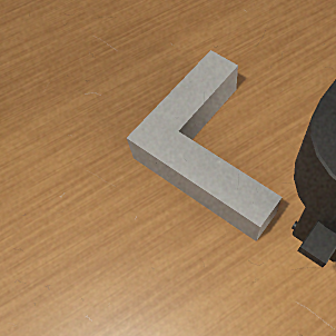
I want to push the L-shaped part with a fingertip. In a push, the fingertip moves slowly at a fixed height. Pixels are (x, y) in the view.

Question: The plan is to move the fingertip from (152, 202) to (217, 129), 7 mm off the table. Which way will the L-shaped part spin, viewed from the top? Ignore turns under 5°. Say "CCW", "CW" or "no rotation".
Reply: no rotation
